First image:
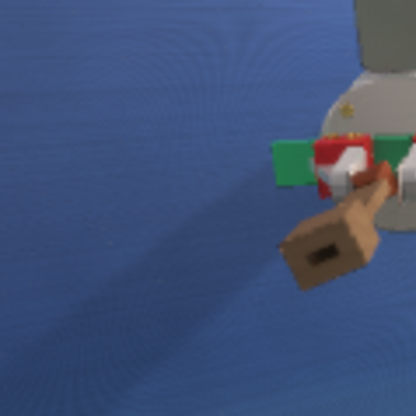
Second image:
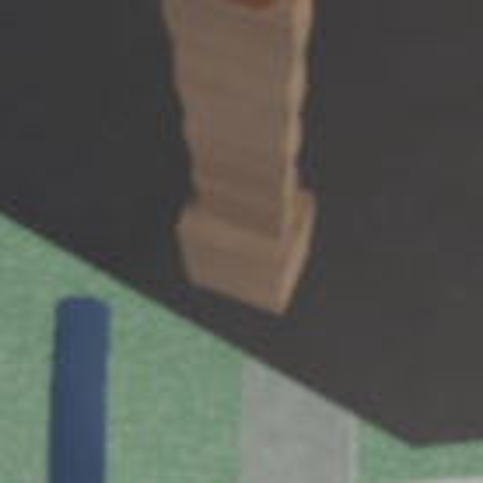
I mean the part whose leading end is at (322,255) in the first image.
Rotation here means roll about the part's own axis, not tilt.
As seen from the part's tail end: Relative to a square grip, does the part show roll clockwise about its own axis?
yes
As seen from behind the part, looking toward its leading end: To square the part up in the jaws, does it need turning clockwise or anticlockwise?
anticlockwise
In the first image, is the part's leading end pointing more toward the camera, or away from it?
toward
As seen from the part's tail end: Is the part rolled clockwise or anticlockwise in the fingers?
clockwise
